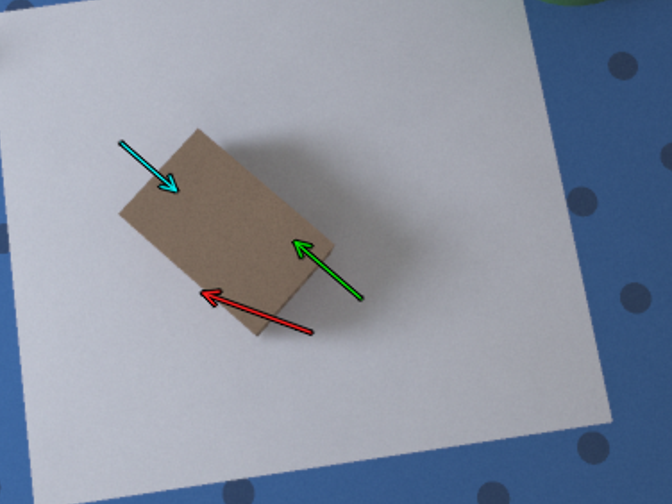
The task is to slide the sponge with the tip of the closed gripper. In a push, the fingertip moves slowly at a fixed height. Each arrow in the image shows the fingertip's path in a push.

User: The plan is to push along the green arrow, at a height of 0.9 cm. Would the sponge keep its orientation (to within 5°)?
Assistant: No
